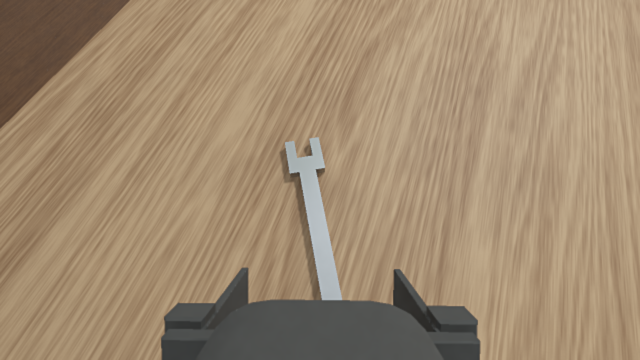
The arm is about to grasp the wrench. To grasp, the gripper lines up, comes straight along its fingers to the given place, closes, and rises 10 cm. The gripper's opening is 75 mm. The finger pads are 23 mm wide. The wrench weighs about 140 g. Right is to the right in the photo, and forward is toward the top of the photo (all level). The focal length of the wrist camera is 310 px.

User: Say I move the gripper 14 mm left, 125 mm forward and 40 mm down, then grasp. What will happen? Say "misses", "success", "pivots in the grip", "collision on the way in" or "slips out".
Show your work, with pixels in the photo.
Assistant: Open fingertips: (257, 134) and (349, 135)
Their height above the table: 17 mm
Way in: clear.
Between the pads: nothing. They close 5 mm short of it.
Answer: misses
